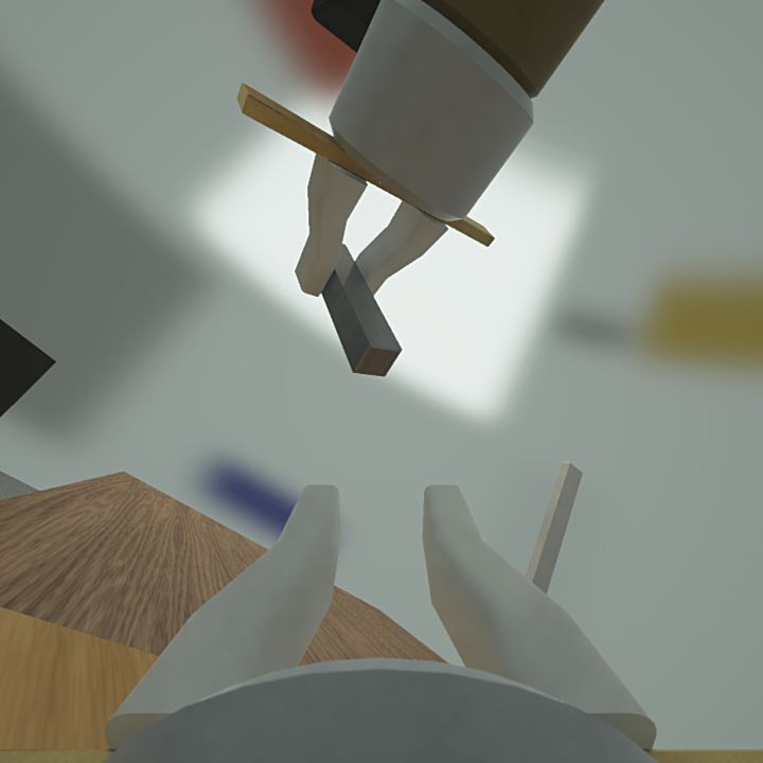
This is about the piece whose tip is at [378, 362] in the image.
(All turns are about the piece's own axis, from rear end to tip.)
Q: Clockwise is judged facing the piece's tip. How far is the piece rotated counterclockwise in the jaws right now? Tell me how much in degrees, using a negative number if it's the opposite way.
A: 5
